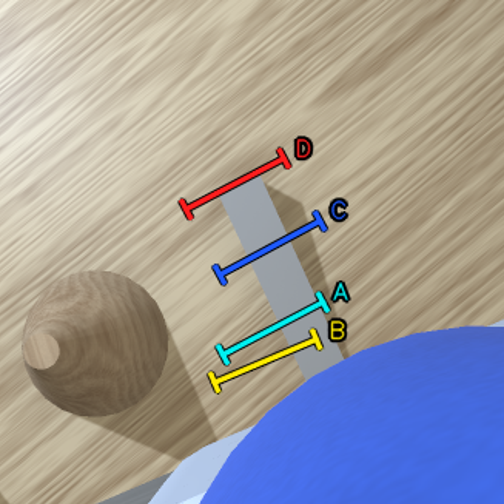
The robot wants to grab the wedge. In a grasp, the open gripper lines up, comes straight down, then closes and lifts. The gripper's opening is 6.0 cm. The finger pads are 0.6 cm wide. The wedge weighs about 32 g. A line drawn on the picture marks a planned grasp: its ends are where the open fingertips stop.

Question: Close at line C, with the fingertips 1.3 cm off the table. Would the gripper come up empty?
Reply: No.
